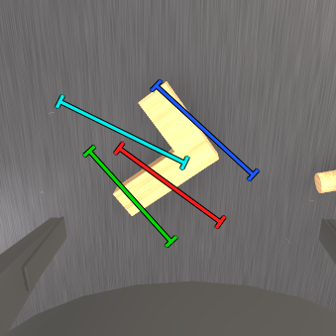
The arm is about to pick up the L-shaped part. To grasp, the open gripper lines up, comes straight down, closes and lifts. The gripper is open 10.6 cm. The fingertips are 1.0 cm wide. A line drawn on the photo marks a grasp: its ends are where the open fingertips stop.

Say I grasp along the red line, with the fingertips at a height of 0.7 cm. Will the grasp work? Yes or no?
Yes
